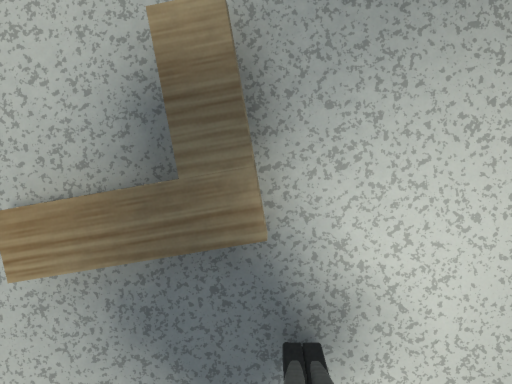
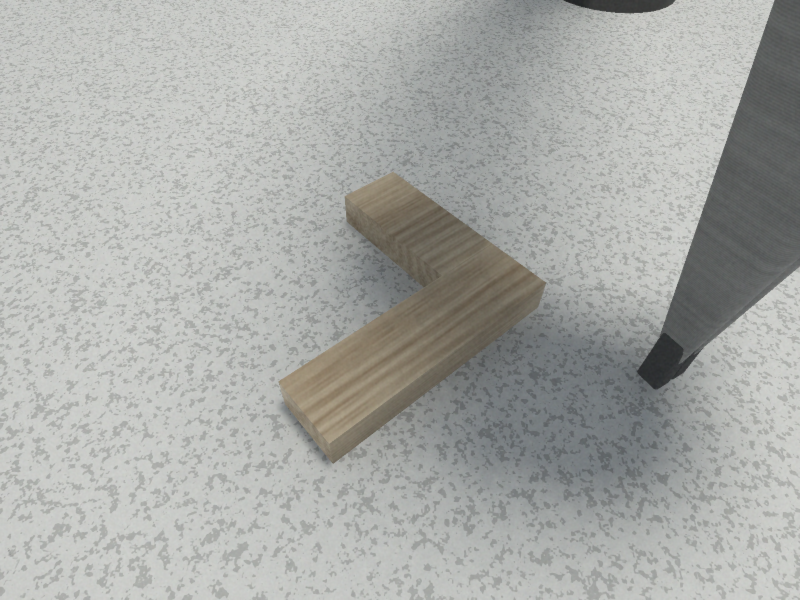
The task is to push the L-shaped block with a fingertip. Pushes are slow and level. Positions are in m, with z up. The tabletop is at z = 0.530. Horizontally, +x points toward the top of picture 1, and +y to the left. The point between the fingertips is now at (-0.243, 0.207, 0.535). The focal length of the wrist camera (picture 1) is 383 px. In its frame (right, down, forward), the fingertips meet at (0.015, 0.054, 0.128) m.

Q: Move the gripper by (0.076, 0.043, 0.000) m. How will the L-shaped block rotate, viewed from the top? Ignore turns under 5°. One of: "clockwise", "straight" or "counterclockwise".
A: counterclockwise

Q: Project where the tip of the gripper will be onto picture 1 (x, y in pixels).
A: (170, 122)

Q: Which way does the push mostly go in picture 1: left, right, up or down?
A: up

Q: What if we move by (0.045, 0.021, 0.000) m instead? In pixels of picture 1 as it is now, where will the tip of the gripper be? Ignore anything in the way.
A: (239, 220)
